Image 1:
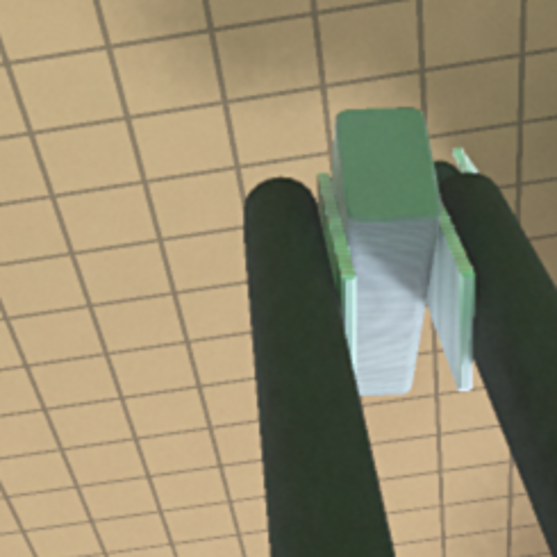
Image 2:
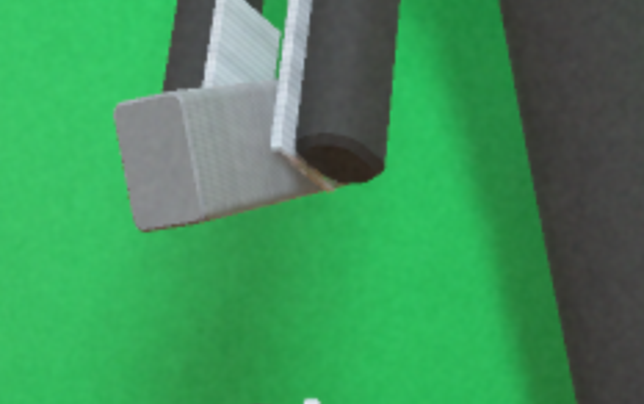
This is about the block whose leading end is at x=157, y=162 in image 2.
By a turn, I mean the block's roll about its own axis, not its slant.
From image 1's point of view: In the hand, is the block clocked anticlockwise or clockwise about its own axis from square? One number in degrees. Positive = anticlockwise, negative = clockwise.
0
